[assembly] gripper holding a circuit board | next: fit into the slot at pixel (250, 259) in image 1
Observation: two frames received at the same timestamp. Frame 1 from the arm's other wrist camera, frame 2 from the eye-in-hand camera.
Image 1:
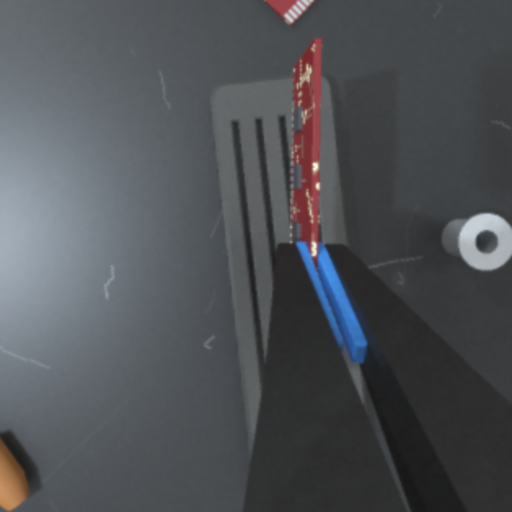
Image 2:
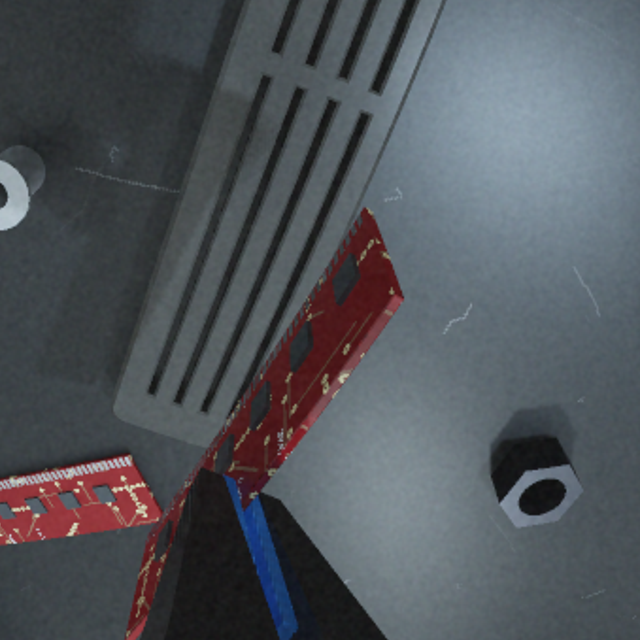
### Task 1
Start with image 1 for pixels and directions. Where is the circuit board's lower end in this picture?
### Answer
(292, 243)
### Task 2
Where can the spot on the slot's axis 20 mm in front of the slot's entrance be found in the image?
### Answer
(256, 266)
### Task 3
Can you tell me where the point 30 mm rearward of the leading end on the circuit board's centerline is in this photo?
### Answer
(313, 253)
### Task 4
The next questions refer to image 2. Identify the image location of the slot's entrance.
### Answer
(292, 285)
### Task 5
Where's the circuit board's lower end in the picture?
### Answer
(242, 402)
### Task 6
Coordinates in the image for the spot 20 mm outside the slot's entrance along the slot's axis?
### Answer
(293, 326)
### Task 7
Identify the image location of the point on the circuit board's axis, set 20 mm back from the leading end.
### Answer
(236, 471)
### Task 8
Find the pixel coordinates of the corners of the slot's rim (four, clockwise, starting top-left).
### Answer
(358, 120), (366, 123), (234, 418), (228, 415)
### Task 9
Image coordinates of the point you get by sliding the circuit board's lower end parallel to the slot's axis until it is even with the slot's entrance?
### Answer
(251, 300)
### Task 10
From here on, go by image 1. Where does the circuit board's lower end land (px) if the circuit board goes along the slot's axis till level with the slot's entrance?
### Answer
(272, 234)
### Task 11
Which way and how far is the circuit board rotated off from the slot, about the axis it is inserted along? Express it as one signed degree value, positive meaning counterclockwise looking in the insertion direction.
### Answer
-7°
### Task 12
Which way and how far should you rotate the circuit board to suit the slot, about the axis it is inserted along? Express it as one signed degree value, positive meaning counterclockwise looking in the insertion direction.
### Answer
+7°
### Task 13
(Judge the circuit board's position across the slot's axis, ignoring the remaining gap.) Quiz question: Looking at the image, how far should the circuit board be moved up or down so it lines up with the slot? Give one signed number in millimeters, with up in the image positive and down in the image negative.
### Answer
-8.5 mm
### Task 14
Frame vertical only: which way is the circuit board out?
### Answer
Toward the top
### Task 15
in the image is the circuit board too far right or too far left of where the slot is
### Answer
too far right
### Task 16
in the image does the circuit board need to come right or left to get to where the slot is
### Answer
left
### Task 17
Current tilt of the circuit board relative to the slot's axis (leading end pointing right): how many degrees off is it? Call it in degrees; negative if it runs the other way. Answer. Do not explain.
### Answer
0
